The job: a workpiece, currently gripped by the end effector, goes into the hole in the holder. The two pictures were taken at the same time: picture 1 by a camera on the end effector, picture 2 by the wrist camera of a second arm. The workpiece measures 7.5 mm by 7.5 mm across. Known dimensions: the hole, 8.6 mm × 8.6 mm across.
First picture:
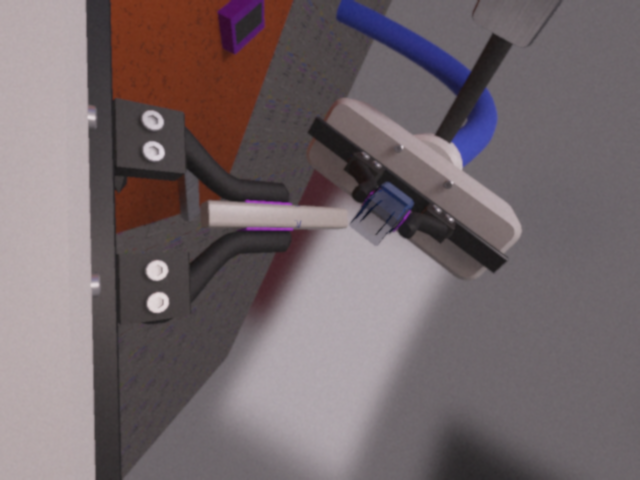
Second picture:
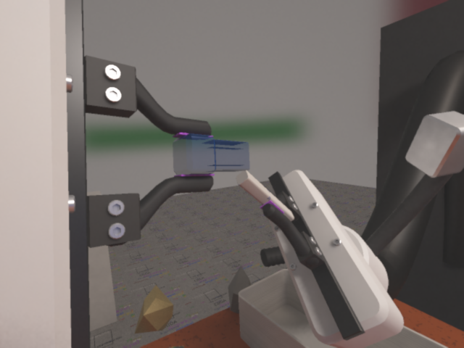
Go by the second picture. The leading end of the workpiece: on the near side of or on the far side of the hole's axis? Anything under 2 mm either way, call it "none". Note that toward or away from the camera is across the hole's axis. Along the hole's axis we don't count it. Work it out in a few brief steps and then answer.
The second picture: tip at (241, 177), hole at (240, 157)
The first picture: tip at (341, 219), hole at (372, 222)
Let g be the gap along the axis, d the offset away from the second picture's camera, and s the offset downward in the second picture
s ≈ 10.4 mm
In the second picture it looks 1.2 mm out along the axis: 0.78 g - 0.63 d + 0.03 s = 1.2
In the first picture it looks 7.1 mm out along the axis: 0.34 g + 0.92 d + 0.18 s = 7.1
Solving: g = 4.4 mm, d = 4.1 mm
Final answer: far side
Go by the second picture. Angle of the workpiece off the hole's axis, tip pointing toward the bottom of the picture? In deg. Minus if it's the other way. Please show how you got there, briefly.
Tip at (241, 177)
50 mm back along its center line: (286, 216)
If it were straight, that would be at (300, 175)
The difference has a component of 40.4 px toward the bottom of the picture
At about 1.5 px/mm, that's 40.4 / 1.5 = 26.9 mm
Its tail end leans asin(26.9 / 50) = 33° that way, so its tip points toward the top of the picture
Final answer: -33
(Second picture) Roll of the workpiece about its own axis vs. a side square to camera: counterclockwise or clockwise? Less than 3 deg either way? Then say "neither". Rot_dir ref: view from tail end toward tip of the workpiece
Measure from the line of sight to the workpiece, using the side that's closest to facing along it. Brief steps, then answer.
Across its tip, its midline runs from (236, 181) to (247, 173)
Square to the camera, that would run from (237, 182) to (246, 171)
So it's rolled about 20° counterclockwise
Final answer: counterclockwise
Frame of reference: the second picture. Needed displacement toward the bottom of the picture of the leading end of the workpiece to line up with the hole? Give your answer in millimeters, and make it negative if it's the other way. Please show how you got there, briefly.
Tip at (241, 177), hole at (240, 157)
Gap along the axis ≈ 4.4 mm
Pushed straight in, it lands at (235, 177)
Its miss has a component of 19.7 px toward the bottom of the picture
Scale that way ≈ 1.9 px/mm
Offset = 19.7 / 1.9 = 10.4 mm
Final answer: -10.4
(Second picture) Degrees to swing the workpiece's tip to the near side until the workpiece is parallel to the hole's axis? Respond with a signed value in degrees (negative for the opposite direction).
-6
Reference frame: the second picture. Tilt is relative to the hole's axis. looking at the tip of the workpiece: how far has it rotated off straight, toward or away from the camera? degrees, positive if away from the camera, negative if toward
-6°
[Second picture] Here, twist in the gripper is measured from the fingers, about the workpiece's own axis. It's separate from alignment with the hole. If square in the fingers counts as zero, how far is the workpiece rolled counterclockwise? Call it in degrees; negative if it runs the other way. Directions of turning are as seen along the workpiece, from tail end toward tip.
0
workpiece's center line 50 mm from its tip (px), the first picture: (212, 214)
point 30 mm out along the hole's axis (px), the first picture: (348, 247)
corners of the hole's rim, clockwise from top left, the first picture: (370, 207), (388, 221), (374, 237), (357, 224)
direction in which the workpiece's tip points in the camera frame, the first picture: [0.80, -0.01, 0.61]
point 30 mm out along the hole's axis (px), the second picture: (279, 158)
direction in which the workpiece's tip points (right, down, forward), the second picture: [-0.61, -0.53, -0.59]
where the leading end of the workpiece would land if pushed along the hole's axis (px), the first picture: (345, 216)
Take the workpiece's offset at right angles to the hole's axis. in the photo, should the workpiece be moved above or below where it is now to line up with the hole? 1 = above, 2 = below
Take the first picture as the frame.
2
